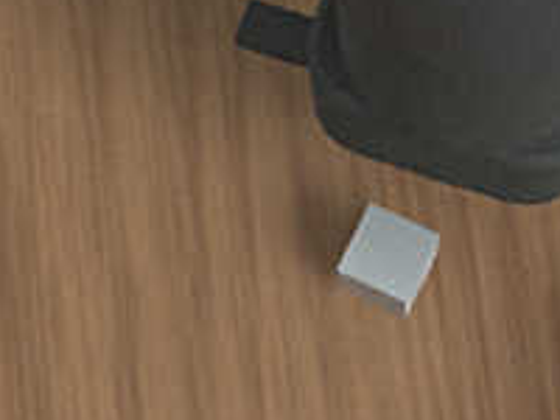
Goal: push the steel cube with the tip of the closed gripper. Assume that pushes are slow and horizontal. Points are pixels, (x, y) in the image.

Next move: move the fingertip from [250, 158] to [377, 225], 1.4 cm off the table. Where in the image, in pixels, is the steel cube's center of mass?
[388, 262]

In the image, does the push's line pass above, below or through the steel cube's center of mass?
Above it

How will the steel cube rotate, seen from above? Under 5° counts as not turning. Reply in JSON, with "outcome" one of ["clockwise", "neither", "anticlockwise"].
{"outcome": "clockwise"}
